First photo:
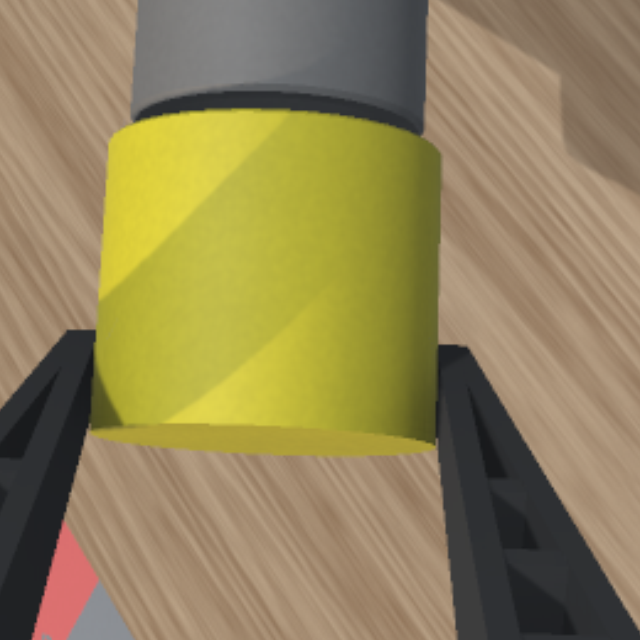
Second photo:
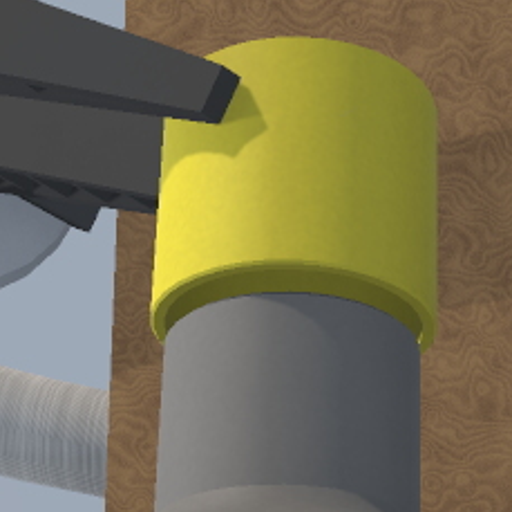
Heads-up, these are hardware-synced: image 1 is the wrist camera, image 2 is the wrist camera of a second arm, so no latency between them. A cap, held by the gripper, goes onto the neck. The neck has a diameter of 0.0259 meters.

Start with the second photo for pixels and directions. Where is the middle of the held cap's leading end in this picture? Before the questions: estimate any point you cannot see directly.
(293, 330)

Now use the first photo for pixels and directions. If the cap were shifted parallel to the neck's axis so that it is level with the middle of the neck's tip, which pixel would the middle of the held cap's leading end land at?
(276, 130)

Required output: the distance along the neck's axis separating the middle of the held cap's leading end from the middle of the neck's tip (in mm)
1.9

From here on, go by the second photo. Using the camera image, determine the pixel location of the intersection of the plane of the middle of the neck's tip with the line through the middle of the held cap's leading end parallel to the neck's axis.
(293, 347)

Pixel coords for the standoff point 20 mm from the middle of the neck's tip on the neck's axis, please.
(297, 176)

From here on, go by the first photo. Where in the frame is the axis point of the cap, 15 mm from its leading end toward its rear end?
(267, 321)

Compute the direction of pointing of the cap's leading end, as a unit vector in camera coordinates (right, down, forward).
[0.04, -0.97, 0.24]

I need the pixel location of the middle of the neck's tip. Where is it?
(277, 130)

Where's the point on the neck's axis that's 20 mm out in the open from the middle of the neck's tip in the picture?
(265, 356)

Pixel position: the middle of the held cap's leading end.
(275, 151)

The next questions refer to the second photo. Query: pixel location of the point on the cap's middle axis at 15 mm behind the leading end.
(298, 201)

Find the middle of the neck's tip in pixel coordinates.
(292, 347)
